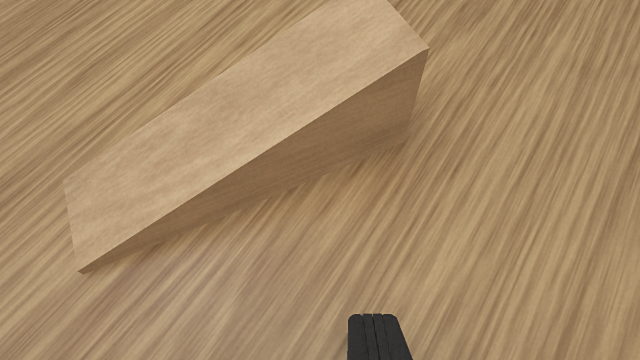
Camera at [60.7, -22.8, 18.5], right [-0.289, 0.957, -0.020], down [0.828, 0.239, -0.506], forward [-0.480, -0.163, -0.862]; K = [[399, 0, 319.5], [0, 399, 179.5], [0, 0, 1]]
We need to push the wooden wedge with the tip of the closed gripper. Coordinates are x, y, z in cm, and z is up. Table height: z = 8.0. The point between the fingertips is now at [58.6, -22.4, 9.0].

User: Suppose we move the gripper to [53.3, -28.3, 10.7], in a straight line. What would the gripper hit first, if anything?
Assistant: The wooden wedge

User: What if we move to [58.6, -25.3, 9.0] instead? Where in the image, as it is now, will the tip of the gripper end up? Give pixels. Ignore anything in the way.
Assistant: [252, 285]
